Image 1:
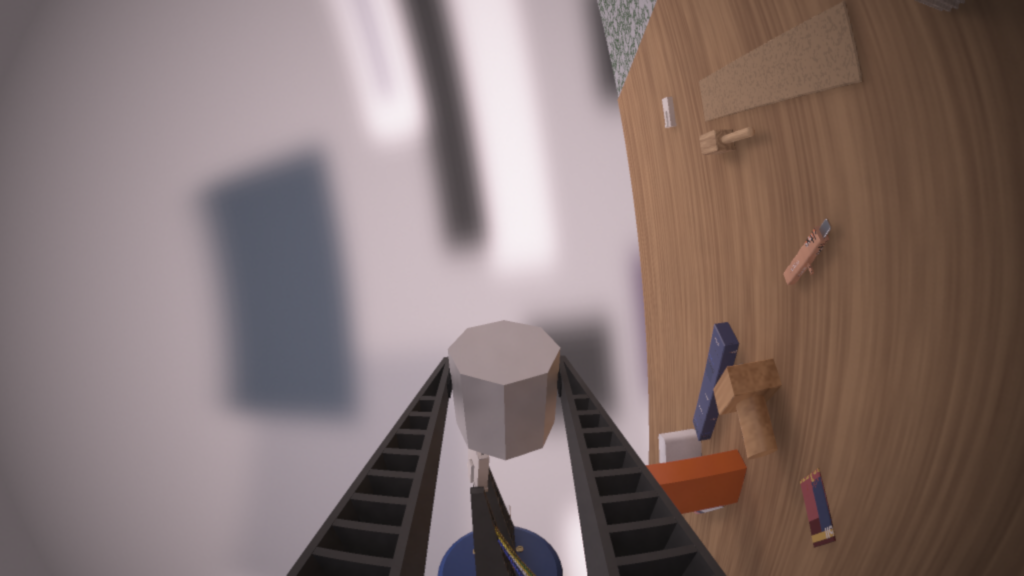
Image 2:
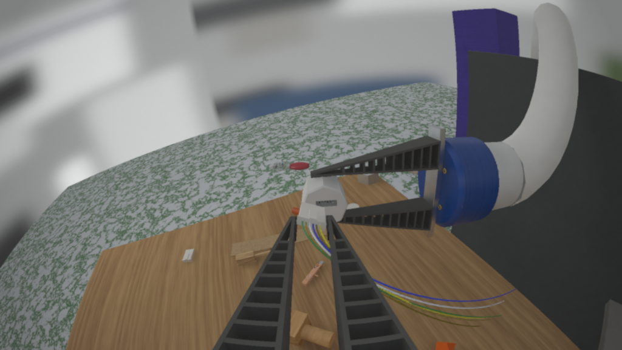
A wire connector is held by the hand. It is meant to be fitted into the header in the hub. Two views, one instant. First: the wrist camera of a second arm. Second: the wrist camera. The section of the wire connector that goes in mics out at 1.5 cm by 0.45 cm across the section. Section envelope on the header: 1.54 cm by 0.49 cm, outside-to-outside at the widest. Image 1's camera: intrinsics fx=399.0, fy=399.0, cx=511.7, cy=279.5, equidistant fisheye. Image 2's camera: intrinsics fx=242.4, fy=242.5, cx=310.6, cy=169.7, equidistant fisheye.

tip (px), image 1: [478, 445]
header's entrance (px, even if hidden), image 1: [496, 428]
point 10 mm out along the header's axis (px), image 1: [497, 446]
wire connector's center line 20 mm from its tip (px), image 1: [477, 473]
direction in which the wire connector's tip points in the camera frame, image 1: [0.09, -0.90, -0.43]
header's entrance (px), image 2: [326, 203]
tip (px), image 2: [312, 207]
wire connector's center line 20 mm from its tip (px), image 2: [311, 220]
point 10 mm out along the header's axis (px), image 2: [327, 209]
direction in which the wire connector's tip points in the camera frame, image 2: [0.03, -0.23, 0.97]
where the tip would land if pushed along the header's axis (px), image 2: [312, 194]
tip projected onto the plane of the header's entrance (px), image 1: [475, 409]

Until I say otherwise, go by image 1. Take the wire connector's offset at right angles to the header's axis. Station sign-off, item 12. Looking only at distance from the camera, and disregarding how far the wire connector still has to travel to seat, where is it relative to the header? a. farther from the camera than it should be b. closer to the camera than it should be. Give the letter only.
a

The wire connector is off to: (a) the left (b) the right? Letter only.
a

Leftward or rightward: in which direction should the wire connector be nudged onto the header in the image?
Rightward

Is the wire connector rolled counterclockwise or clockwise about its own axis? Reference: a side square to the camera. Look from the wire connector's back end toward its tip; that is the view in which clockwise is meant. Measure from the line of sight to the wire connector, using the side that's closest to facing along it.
clockwise

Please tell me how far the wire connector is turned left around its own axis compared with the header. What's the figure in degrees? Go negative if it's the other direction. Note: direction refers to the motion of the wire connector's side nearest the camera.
-19

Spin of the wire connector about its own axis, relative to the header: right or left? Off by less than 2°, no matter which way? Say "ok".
right

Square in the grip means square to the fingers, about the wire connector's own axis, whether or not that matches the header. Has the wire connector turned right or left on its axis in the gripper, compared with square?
right
